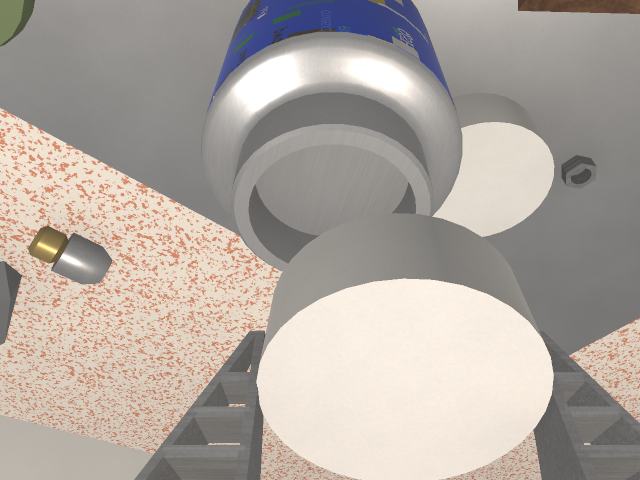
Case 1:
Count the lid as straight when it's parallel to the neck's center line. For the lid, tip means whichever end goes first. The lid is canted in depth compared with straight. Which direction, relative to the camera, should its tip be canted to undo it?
Toward the camera

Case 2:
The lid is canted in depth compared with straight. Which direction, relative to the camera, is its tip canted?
Away from the camera

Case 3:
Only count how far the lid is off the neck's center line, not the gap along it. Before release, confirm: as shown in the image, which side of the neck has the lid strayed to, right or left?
Right

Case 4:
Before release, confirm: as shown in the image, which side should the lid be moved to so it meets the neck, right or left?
Left

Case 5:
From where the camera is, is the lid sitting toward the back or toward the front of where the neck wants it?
back

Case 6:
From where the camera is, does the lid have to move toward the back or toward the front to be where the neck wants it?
front
